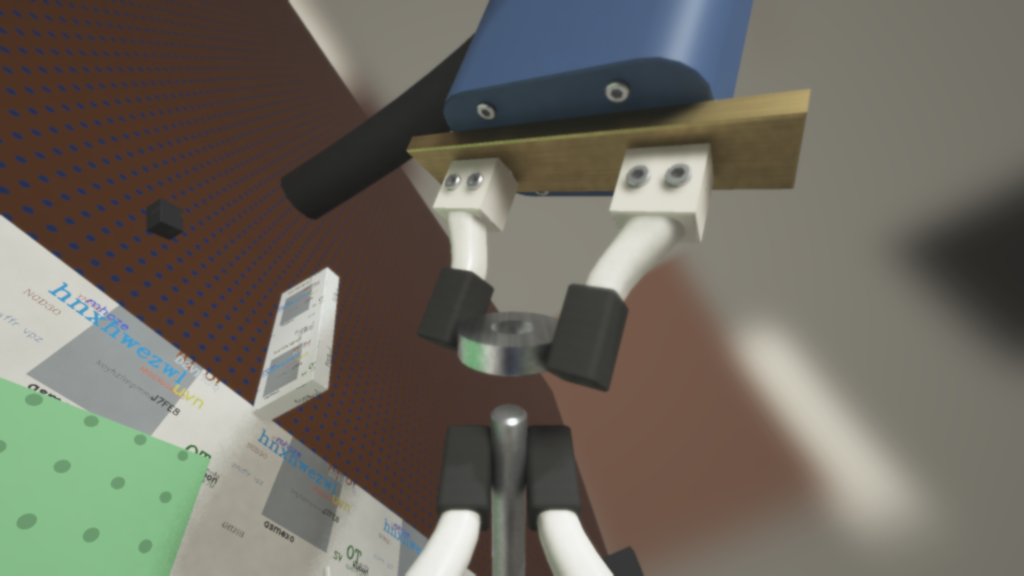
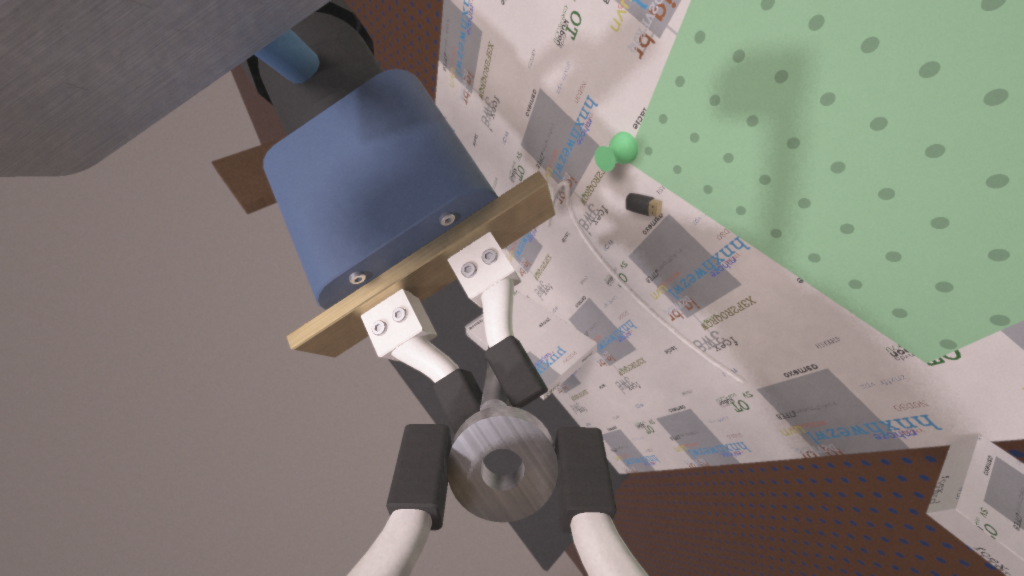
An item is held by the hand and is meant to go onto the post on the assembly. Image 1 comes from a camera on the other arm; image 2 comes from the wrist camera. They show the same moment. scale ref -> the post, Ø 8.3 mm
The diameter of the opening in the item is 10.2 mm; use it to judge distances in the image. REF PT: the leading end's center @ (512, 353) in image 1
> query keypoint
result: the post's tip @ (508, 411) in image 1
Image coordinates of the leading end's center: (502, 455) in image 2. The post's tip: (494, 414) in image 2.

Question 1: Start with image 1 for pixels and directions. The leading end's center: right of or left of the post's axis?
Right
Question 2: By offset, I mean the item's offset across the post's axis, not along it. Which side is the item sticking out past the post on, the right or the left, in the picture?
right
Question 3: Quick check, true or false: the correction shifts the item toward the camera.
True
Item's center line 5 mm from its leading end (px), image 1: (513, 333)
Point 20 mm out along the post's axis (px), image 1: (508, 328)
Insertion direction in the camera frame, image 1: [0.00, 0.97, 0.23]
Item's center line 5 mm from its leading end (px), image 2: (502, 466)
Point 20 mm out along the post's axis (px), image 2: (491, 450)
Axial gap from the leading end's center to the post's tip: 11.8 mm
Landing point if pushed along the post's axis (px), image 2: (503, 434)
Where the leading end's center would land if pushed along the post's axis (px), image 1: (512, 398)
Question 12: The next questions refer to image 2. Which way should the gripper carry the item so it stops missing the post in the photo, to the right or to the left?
It should carry it to the left.
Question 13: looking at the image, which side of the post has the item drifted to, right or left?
right
